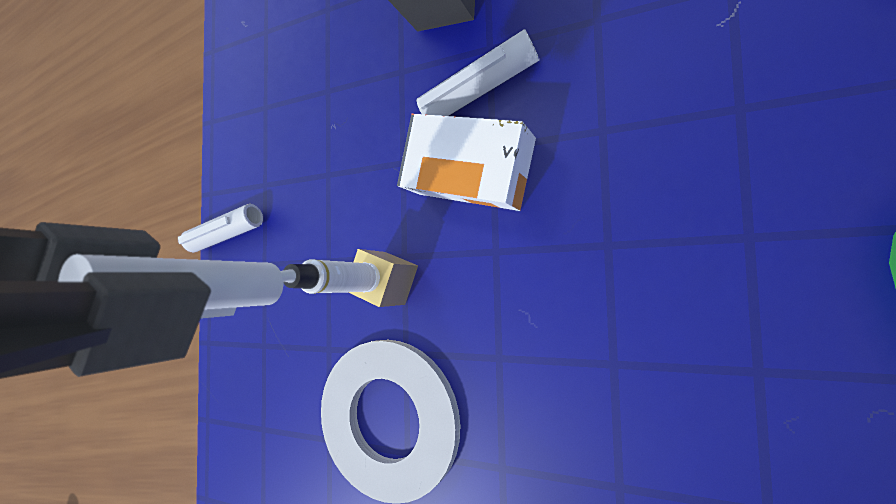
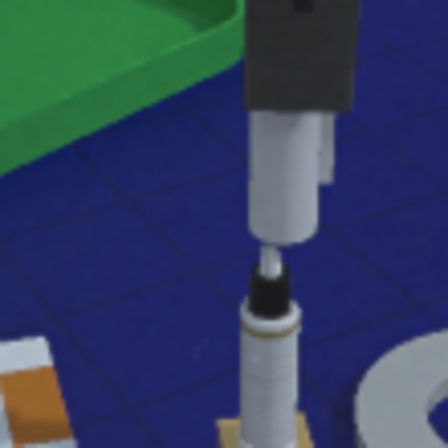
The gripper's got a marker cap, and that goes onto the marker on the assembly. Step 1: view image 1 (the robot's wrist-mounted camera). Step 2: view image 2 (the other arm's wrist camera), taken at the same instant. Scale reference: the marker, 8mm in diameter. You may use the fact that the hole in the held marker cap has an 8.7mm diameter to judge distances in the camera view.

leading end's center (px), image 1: (268, 283)
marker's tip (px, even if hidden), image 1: (277, 275)
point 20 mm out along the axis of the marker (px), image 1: (215, 274)
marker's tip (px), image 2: (270, 245)
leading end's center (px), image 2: (282, 227)
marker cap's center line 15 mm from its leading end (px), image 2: (284, 151)
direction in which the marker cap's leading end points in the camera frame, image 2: [0.02, 0.85, 0.52]
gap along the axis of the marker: 3.2 mm
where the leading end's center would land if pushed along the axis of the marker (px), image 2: (282, 243)
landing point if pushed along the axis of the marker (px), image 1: (276, 283)

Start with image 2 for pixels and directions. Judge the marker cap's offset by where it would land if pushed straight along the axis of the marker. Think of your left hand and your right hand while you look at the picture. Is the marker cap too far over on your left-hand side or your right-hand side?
It's too far over on the right-hand side.
